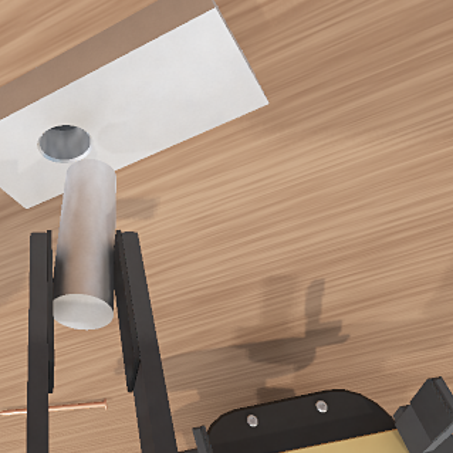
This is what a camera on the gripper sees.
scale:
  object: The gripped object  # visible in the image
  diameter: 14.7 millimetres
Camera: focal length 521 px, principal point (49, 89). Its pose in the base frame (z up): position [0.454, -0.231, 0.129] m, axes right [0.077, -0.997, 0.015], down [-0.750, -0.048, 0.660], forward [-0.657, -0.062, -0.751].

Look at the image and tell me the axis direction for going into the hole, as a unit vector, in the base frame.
[0.00, 0.00, -1.00]
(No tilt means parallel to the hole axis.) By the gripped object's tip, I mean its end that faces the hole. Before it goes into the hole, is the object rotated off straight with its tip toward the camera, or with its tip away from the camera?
It's rotated with its tip away from the camera.
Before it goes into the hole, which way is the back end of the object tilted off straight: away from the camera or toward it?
The back end is tilted 5° toward the camera.
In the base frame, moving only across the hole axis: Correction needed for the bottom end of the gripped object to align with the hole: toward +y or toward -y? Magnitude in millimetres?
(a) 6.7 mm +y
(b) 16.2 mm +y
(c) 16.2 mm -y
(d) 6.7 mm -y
a
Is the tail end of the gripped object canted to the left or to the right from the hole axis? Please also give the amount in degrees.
left, 7°
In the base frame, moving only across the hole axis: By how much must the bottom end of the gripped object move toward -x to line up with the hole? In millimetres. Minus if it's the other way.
+3.2
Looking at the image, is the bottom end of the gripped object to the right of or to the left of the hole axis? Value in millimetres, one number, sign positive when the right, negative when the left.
+7.1
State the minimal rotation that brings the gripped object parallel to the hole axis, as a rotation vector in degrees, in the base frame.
[8, -4, 0]
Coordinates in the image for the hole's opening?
(65, 144)
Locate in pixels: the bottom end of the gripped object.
(90, 177)
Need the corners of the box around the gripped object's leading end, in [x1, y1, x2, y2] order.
[66, 159, 116, 194]
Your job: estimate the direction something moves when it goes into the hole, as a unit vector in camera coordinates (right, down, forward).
[-0.02, -0.66, 0.75]
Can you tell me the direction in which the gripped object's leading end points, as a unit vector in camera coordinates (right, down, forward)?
[0.12, -0.59, 0.80]
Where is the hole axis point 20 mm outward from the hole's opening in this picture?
(67, 195)
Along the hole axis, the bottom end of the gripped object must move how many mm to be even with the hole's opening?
15.4 mm
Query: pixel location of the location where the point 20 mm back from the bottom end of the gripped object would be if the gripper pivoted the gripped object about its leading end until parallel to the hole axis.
(96, 236)
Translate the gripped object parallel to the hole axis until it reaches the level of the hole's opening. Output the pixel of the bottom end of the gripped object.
(87, 138)
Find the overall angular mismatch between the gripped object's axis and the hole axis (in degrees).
9°
